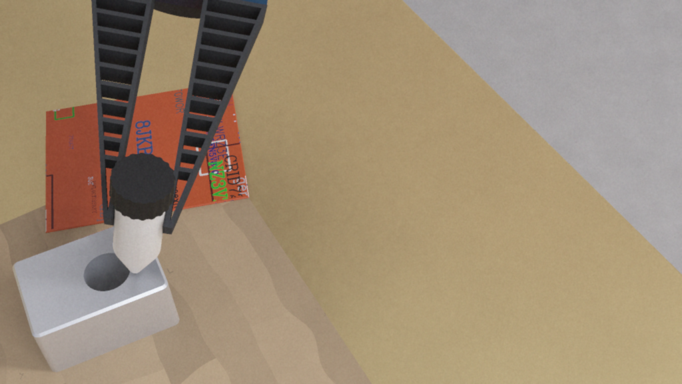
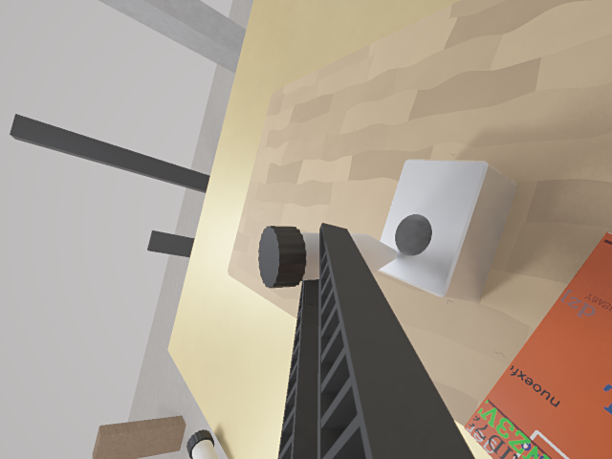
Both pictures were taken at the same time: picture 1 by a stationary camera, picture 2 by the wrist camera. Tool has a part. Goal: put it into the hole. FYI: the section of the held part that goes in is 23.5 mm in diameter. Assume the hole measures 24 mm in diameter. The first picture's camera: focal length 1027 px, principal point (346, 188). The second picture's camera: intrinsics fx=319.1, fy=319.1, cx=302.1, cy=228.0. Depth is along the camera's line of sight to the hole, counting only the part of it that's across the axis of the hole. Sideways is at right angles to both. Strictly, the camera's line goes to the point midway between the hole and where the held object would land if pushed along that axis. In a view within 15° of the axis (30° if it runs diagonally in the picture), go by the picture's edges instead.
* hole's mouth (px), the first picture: (106, 271)
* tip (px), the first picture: (135, 268)
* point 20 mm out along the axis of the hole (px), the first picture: (97, 249)
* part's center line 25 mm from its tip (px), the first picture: (137, 241)
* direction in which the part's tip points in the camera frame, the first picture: [-0.21, 0.60, 0.77]
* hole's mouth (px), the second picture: (412, 234)
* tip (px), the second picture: (393, 254)
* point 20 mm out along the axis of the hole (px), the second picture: (389, 227)
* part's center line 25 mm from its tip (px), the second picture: (358, 255)
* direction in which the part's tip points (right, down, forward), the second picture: [0.90, 0.02, 0.44]
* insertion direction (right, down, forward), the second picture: [0.79, 0.21, 0.57]
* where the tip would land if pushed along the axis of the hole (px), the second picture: (396, 255)
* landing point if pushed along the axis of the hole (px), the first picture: (136, 271)
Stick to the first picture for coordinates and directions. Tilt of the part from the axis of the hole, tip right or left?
left
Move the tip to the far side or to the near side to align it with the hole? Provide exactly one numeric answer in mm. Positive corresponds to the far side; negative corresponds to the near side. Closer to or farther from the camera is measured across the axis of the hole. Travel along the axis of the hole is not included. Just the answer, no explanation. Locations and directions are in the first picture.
6.3
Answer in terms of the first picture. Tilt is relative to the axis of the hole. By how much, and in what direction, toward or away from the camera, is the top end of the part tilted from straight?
7° toward the camera
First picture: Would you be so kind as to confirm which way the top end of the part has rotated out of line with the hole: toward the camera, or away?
Toward
